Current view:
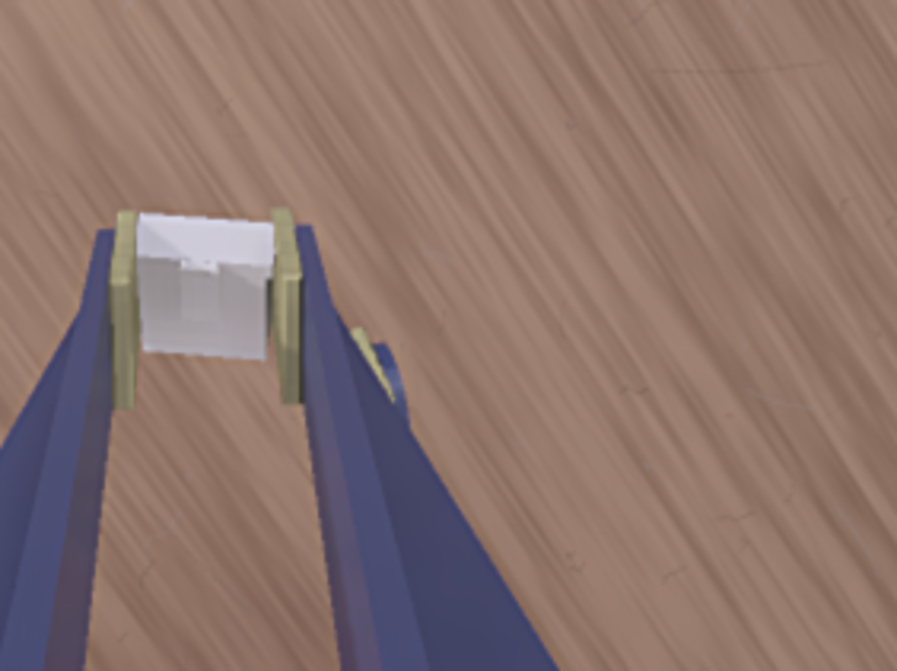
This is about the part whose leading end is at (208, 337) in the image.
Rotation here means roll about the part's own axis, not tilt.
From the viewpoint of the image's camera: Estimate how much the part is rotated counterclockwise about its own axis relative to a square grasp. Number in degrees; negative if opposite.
-9
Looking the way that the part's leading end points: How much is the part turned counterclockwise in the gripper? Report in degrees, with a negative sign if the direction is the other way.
-9
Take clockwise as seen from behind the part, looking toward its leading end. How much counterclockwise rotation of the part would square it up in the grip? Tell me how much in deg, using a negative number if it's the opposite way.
+9
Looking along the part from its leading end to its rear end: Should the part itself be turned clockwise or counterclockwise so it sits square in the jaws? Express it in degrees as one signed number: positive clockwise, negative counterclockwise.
+9
